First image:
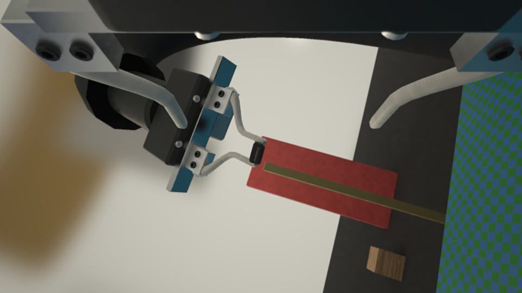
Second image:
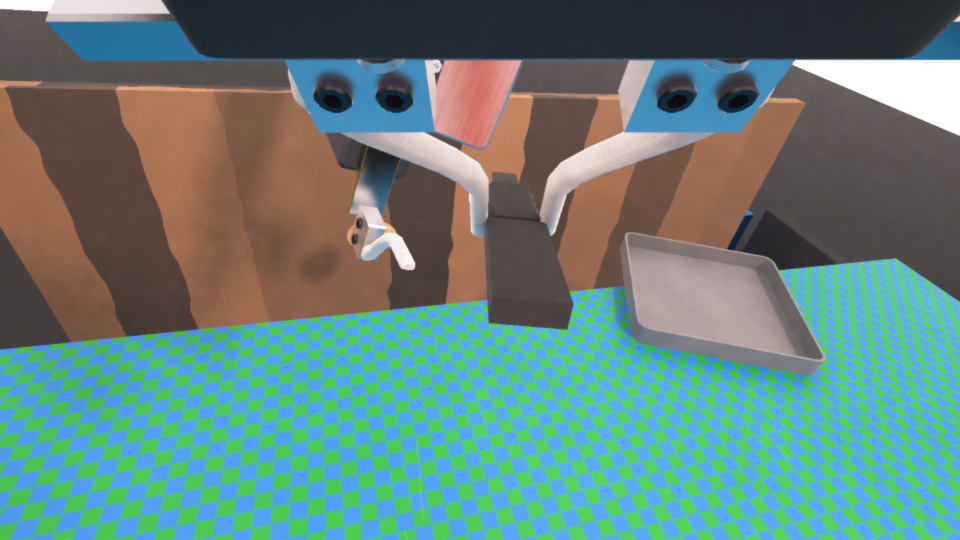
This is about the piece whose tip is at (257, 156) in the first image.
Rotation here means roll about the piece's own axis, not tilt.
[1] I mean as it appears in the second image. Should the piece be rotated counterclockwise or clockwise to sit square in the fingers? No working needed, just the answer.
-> counterclockwise
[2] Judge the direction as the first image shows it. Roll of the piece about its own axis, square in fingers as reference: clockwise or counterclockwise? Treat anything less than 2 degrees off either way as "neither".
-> counterclockwise
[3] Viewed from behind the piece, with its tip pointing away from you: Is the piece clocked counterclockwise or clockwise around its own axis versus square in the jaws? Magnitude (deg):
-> clockwise, 6 degrees
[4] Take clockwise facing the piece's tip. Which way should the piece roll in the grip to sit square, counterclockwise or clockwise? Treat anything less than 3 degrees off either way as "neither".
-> clockwise
